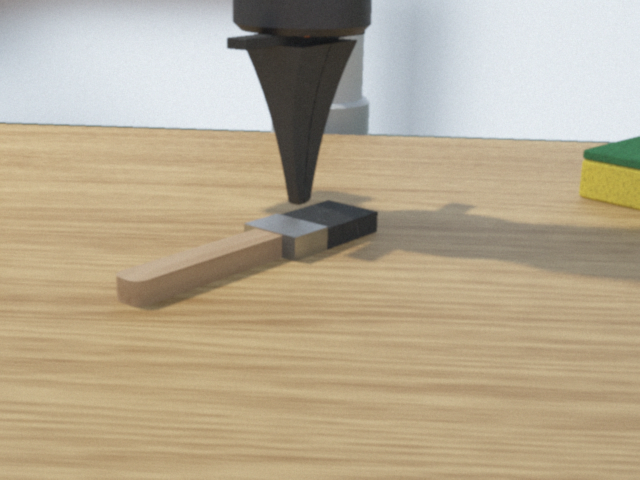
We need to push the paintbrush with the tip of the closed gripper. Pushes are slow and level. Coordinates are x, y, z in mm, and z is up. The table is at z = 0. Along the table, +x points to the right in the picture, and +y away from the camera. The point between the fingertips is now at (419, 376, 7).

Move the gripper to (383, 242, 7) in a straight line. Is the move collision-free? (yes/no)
no
